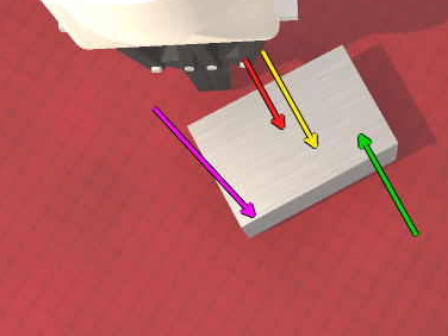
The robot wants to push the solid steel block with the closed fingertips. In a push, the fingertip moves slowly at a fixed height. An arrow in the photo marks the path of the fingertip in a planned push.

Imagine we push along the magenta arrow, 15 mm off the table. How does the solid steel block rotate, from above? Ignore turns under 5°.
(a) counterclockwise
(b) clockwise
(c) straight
a
